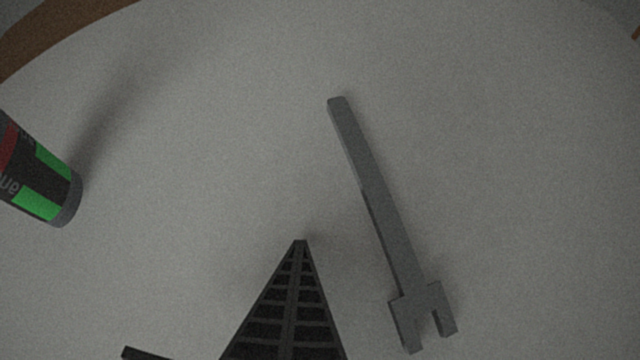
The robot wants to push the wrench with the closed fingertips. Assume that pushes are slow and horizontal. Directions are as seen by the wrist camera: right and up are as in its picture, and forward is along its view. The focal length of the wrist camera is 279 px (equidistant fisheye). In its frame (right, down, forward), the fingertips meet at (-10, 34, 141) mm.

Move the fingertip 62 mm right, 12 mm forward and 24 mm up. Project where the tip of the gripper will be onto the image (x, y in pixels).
(411, 196)

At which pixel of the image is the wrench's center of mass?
(386, 219)

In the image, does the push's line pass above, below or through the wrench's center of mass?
Above it

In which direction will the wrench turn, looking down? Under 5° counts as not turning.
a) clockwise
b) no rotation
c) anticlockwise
a
